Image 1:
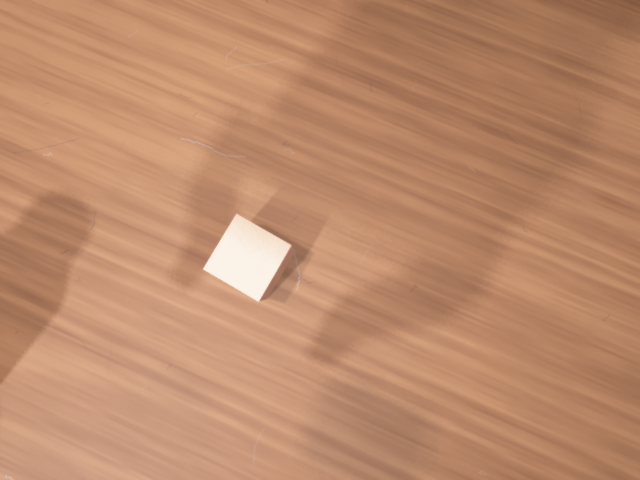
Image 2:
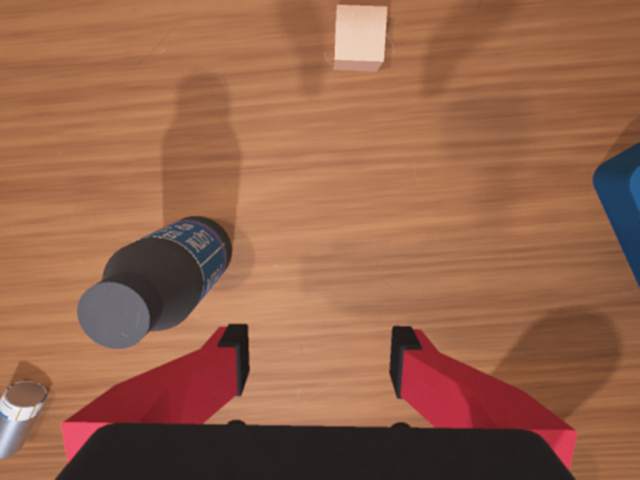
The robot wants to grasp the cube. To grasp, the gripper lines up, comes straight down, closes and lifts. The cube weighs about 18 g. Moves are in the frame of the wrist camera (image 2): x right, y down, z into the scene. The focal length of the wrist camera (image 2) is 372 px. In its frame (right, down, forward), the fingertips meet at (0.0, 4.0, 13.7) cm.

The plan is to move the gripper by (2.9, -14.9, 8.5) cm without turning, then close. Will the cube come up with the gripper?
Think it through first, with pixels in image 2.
Open fingertips: (324, 58) and (411, 59)
Their height above the table: 0.9 cm
Way in: clear.
The fingers overlap it by 1.8 cm from their tips.
Width at the pads: 2.7 cm
Once gripped, the pads press on it head-on.
Weight: about 18 g
Center of mass: (358, 40), 0.9 cm horizontally from the middle of where it's gripped
The pads can hold that.
Answer: Yes

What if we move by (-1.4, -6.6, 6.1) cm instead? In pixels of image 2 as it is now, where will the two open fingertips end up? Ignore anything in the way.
(245, 191) and (342, 192)

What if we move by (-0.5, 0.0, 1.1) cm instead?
(241, 340) and (372, 342)

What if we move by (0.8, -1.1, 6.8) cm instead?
(287, 291) and (382, 293)

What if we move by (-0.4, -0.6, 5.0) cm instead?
(260, 307) and (363, 309)
